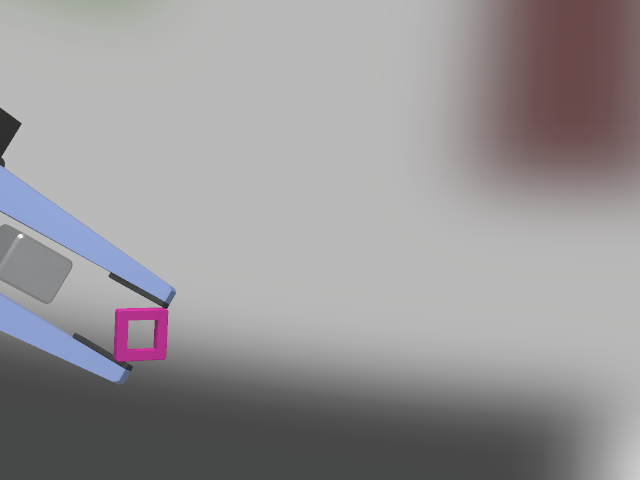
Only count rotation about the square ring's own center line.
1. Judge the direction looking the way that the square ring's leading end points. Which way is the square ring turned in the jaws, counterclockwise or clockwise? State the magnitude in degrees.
29° clockwise
